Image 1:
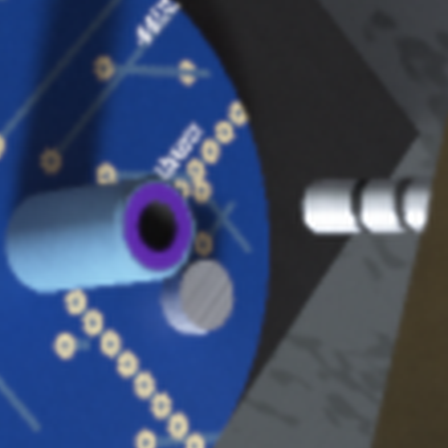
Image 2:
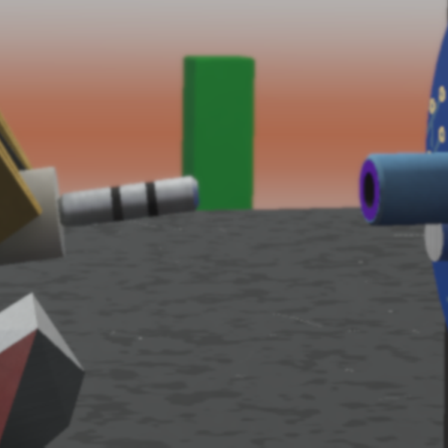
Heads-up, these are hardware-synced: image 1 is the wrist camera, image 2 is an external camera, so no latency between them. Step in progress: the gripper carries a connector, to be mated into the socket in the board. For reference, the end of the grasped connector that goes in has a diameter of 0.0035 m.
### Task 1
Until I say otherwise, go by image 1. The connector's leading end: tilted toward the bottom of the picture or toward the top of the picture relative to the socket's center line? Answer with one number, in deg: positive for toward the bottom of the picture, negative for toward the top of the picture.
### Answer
-5

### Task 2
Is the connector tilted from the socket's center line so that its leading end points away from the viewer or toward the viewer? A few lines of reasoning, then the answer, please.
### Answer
If it were straight, the connector would be seen about 41° from end-on
It's seen about 55° from end-on
Its back end leans 55 - 41 = 14° away from the viewer, so its leading end points toward the viewer
So: toward

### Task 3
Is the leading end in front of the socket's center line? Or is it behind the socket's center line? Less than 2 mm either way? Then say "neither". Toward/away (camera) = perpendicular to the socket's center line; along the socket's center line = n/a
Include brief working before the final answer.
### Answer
Image 1: leading end at x=314, y=206, socket at x=157, y=226
Image 2: leading end at x=198, y=193, socket at x=369, y=190
Let g be the gap along the axis, d the offset away from image 1's camera, and s the offset downward in image 1
s ≈ 0.1 mm
In image 1 it looks 10.9 mm out along the axis: 0.6 g + 0.8 d = 10.9
In image 2 it looks 17.4 mm out along the axis: 0.94 g + 0.23 d + 0.23 s = 17.4
Solving: g = 18.6 mm, d = -0.3 mm
So: neither
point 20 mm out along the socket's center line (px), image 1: x=330, y=202
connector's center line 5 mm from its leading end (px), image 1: x=373, y=205
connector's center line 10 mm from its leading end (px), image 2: x=99, y=206
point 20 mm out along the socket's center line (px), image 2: x=182, y=195
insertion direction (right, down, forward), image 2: [0.94, 0.02, 0.35]
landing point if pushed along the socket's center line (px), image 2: x=369, y=188
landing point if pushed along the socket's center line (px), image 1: x=156, y=228
